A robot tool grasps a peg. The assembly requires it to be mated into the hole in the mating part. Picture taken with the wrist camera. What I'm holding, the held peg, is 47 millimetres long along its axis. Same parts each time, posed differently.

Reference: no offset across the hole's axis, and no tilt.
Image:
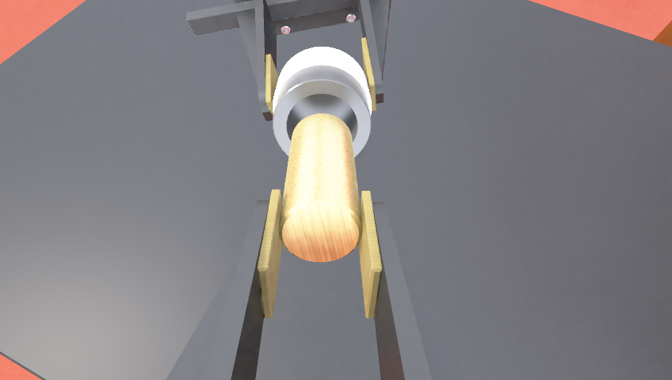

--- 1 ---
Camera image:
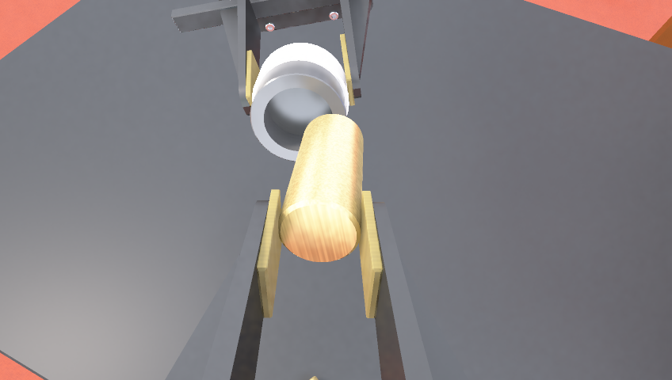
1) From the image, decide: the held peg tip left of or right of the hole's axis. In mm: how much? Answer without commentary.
Right, 12 mm

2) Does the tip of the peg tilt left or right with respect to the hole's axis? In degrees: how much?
Right, 5°

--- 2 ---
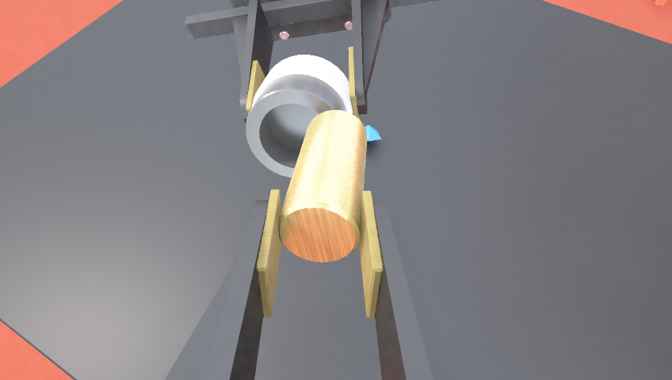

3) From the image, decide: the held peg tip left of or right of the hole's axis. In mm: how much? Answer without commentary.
Right, 14 mm

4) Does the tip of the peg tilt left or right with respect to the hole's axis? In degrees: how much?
Right, 1°

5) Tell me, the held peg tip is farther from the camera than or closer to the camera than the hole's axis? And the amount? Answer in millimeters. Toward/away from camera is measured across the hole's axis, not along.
Closer, 7 mm
